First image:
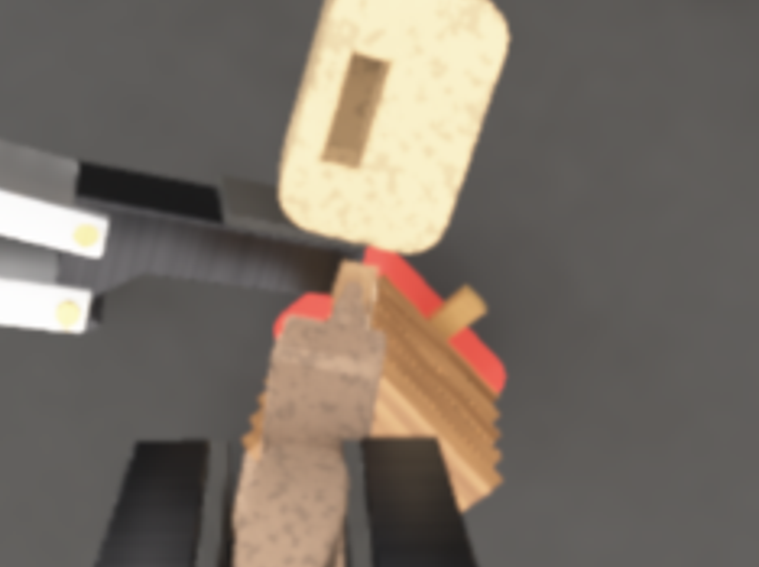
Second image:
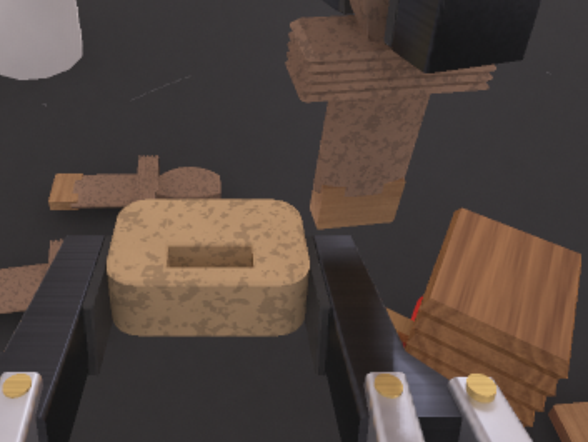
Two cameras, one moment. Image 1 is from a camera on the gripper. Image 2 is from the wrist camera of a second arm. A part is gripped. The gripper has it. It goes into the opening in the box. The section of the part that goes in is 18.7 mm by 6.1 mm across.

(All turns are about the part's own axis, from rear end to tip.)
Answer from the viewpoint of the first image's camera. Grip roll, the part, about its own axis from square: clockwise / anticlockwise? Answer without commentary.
clockwise

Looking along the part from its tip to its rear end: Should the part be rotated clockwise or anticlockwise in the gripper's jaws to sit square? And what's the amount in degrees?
8° clockwise

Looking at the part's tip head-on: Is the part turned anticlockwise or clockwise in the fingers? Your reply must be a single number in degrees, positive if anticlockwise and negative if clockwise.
8

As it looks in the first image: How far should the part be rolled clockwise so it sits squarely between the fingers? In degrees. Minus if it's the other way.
-8
